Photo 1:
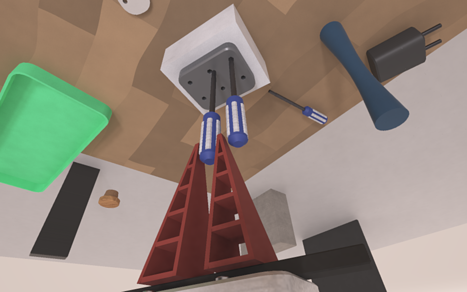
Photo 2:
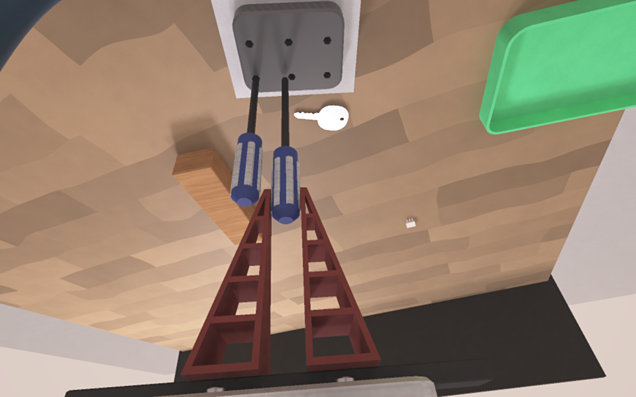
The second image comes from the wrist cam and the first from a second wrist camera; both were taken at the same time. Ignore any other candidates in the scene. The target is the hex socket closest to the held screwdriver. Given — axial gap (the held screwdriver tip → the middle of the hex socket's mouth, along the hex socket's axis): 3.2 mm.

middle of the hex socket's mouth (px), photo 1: [209, 71]
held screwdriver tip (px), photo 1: [214, 71]
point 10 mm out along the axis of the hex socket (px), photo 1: [209, 78]
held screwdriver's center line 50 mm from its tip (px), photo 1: [212, 107]
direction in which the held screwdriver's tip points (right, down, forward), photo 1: [-0.04, -0.74, 0.68]
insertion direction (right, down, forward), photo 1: [-0.06, -0.76, 0.64]
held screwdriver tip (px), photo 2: [285, 79]
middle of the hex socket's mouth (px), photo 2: [291, 77]
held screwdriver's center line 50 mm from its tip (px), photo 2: [285, 137]
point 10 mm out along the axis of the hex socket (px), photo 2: [292, 86]
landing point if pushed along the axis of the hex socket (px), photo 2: [284, 76]
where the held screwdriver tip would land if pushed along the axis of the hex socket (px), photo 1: [214, 69]
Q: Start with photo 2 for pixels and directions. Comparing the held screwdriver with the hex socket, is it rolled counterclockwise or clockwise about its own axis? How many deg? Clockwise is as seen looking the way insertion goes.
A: Can't tell exactly from this view: somewhere between 29° clockwise and 9° counterclockwise. A closer look or another angle would help.
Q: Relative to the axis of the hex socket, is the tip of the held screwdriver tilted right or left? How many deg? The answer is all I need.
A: 0°
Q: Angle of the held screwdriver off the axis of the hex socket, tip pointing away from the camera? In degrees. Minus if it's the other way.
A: -3
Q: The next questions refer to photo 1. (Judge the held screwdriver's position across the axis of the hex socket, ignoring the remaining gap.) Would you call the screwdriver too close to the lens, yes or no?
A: Yes
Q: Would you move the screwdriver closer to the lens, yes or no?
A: No
